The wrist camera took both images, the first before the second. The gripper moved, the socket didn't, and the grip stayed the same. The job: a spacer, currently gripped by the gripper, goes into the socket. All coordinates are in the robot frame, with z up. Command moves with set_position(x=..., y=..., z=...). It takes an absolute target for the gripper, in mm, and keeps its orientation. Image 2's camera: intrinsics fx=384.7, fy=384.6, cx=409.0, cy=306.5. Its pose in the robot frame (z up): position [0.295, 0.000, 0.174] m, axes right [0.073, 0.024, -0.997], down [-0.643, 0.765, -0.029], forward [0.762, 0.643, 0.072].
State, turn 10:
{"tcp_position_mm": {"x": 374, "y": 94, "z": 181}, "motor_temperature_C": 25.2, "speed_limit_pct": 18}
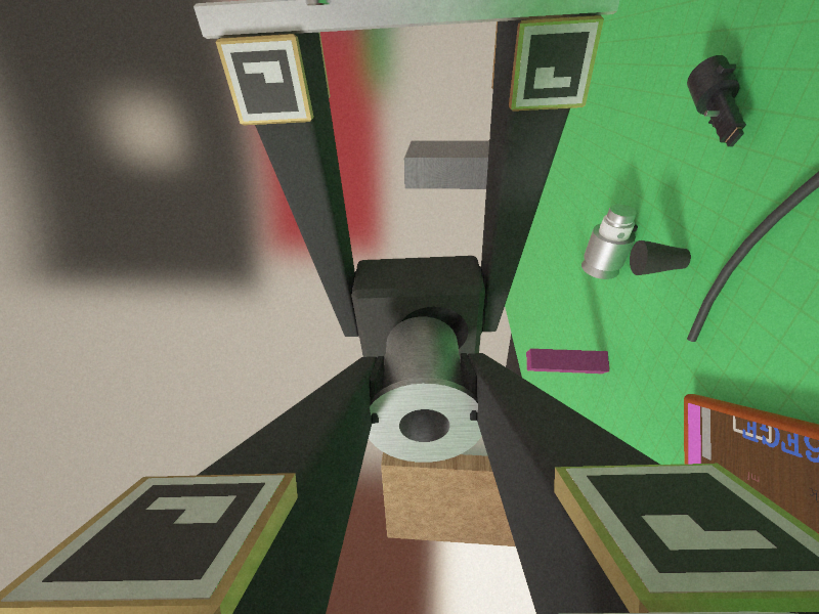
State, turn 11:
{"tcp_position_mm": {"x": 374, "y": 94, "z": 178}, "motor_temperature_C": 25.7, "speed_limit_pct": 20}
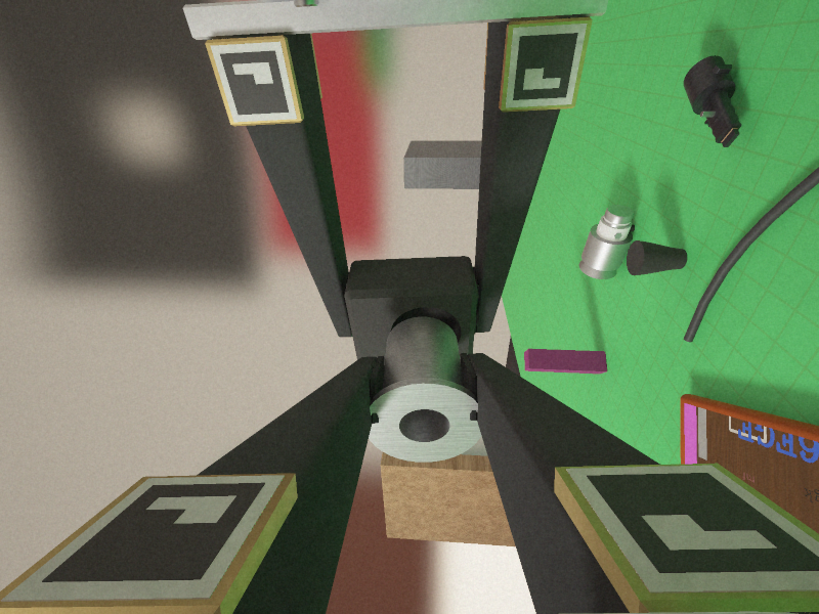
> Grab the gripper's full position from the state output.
{"x": 374, "y": 94, "z": 178}
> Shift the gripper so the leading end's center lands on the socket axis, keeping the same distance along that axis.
set_position(x=374, y=92, z=177)
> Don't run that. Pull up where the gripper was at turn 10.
{"x": 374, "y": 94, "z": 181}
